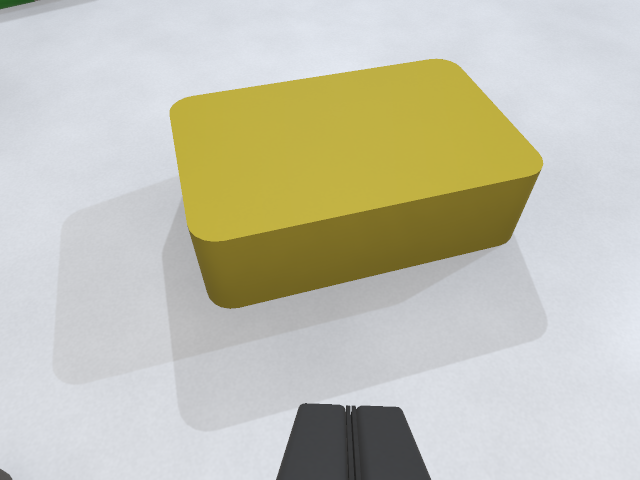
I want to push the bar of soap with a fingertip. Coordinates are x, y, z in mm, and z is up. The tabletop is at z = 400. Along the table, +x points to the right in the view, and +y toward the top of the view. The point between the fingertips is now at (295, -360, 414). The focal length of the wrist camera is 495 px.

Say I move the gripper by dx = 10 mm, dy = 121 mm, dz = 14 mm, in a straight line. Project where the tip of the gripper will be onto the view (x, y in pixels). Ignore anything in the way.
(367, 29)

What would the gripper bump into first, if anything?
The bar of soap

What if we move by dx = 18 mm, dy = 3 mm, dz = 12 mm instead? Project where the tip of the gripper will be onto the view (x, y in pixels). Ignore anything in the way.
(469, 411)
